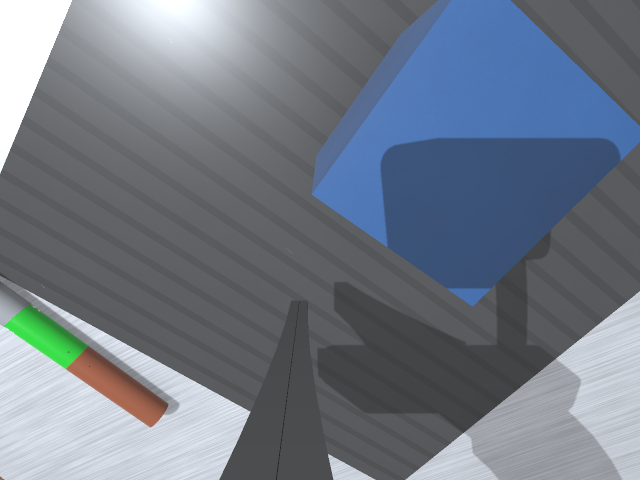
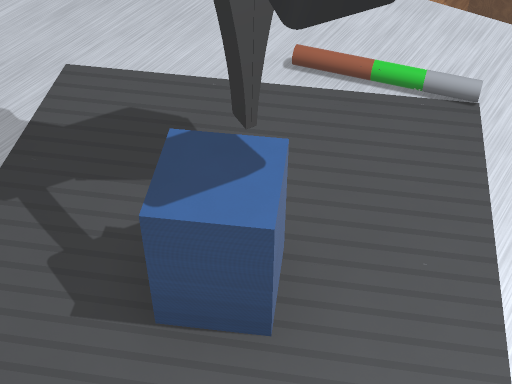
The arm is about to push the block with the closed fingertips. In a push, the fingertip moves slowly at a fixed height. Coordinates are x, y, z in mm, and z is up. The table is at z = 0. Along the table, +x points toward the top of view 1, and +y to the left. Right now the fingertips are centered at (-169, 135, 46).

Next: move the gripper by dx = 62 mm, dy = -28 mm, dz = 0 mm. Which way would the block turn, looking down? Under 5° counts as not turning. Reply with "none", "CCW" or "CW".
CW

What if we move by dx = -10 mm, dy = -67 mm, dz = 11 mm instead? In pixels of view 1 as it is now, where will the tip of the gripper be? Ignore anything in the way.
(462, 352)

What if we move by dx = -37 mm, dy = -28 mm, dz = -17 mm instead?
(357, 359)

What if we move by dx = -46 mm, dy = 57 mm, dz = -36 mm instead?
(206, 347)

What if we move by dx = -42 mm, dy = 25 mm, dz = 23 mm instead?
(239, 433)
